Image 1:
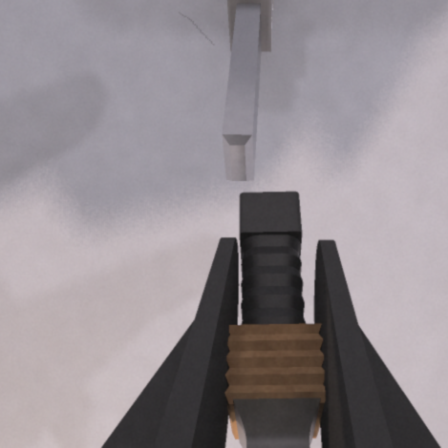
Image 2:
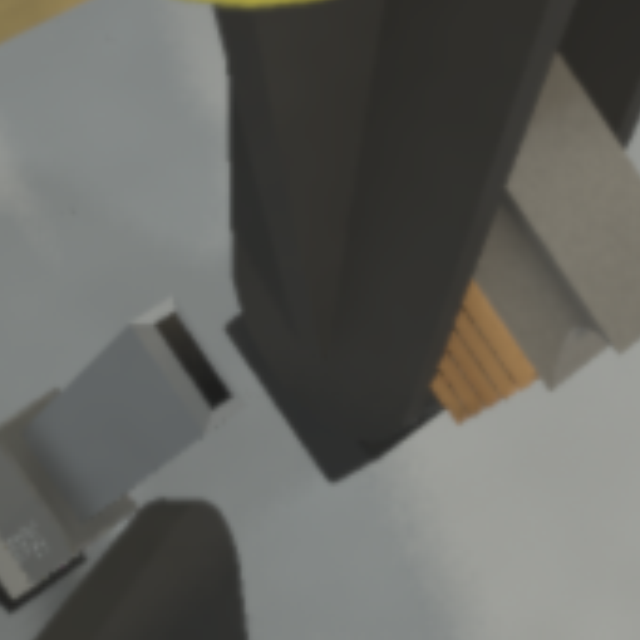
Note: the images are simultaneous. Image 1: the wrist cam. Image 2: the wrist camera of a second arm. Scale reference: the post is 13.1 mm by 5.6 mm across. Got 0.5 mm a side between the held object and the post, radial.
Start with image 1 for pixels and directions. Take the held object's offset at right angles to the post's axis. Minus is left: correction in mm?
-6.6 mm

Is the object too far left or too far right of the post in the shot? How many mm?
Right, 6.6 mm

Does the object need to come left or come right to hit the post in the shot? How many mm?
Left, 6.6 mm

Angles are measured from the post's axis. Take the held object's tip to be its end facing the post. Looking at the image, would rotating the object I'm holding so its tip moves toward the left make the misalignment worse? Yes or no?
Yes

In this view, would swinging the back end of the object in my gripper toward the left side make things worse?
No

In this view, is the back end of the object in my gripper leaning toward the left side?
No

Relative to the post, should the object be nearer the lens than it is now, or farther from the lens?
Nearer
